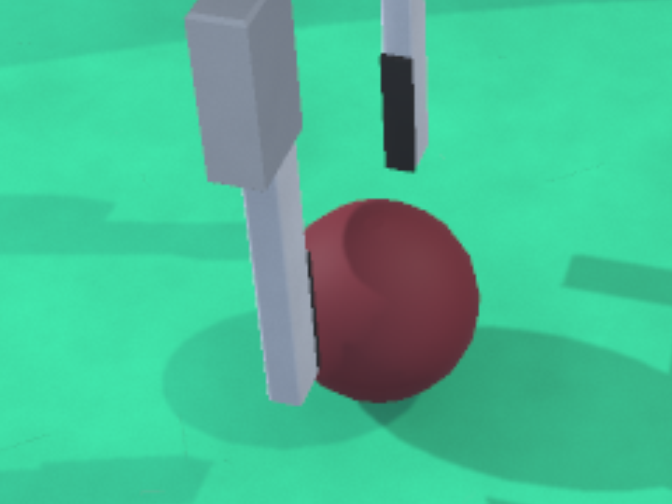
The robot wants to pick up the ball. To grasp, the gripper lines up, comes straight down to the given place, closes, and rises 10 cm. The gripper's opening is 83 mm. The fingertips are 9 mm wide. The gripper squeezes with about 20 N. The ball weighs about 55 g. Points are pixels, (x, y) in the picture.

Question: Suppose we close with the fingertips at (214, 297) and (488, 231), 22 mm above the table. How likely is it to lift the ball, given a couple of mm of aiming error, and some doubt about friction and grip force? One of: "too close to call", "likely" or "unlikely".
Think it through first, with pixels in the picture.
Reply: Way in: clear.
The fingers overlap it by 27 mm from their tips.
They meet a corner or a slope.
That's too steep for friction to hold.
Answer: unlikely
